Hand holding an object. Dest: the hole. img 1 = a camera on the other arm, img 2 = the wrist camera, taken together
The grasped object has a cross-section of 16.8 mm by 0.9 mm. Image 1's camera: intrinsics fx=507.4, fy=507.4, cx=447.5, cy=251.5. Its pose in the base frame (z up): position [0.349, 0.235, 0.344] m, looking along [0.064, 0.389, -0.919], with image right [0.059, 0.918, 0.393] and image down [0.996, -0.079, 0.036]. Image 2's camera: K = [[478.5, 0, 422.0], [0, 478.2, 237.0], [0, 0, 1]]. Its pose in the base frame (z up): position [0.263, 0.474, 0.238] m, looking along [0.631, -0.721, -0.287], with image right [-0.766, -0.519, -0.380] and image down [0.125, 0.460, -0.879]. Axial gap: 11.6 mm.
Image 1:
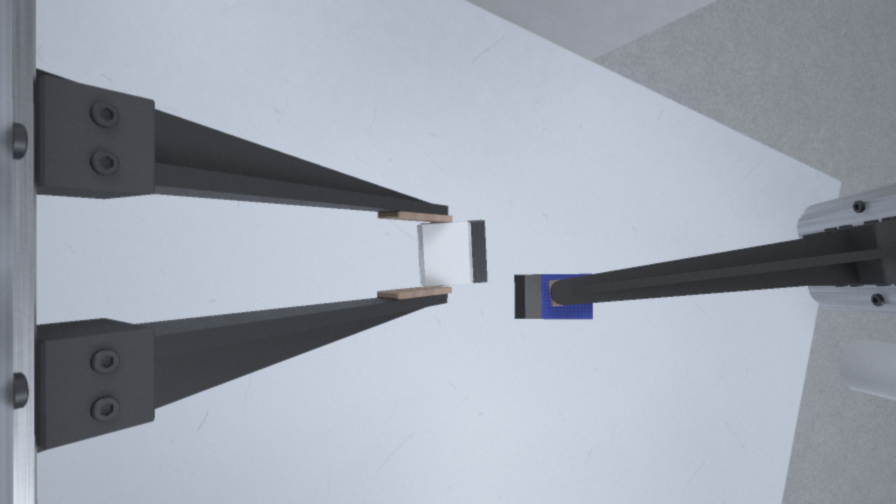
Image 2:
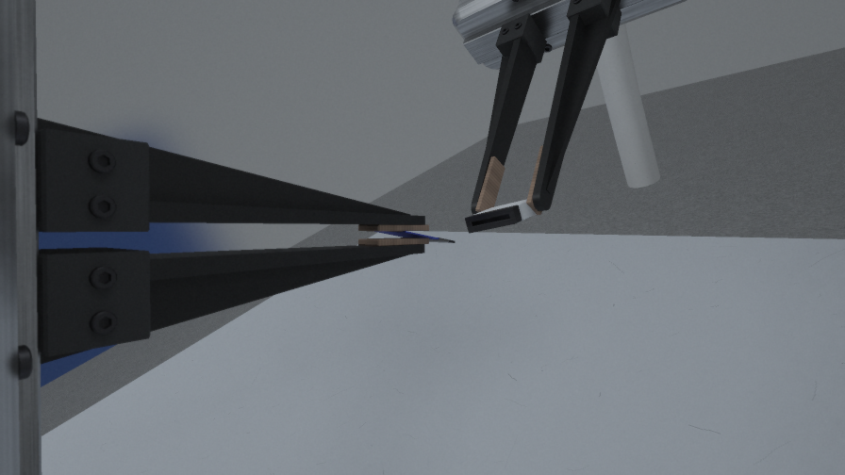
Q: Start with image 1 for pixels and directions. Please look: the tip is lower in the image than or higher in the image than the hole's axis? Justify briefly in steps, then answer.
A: Tip at x=514, y=296, hole at x=484, y=250
Gap along the axis ≈ 11.6 mm
Pushed straight in, it lands at x=484, y=299
Its miss has a component of 48.4 px down in the image
Scale that way ≈ 2.7 px/mm
Offset = 48.4 / 2.7 = 17.9 mm
So: lower
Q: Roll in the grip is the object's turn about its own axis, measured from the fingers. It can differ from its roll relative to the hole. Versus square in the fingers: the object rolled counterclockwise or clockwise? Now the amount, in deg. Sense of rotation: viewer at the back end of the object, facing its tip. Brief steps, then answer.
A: Across its tip, its midline runs from x=514, y=274 to x=514, y=318
Square in the fingers, that would run from x=514, y=274 to x=514, y=318
So it's rolled about 0°
So: 0 degrees
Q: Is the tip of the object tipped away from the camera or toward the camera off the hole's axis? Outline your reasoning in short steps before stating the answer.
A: Tip at x=514, y=296
10 mm back along its center line: x=541, y=296
If it were straight, that would be at x=539, y=294
The difference has a component of 3.2 px toward the camera
At about 0.88 px/mm, that's 3.2 / 0.88 = 3.6 mm
Its back end leans asin(3.6 / 10) = 21° that way, so its tip points away from the camera
So: away
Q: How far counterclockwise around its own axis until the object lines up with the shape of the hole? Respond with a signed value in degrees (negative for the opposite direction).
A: 11
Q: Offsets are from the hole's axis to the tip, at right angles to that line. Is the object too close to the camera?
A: No.
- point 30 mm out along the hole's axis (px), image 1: x=562, y=245
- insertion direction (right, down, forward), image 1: [-0.99, 0.07, -0.16]
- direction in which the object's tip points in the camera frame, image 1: [-0.98, 0.02, 0.22]
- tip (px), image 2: x=438, y=241
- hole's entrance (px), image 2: x=489, y=220
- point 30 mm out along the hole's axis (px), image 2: x=447, y=238
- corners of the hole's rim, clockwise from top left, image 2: x=471, y=222, x=508, y=214, x=509, y=218, x=472, y=226
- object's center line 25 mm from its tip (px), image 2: x=395, y=232
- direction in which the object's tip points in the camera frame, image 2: [0.66, 0.14, 0.74]
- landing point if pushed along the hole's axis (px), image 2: x=454, y=234
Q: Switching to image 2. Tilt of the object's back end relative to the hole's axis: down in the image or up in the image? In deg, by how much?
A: up, 22 degrees
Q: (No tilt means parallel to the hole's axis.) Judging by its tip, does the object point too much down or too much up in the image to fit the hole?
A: down
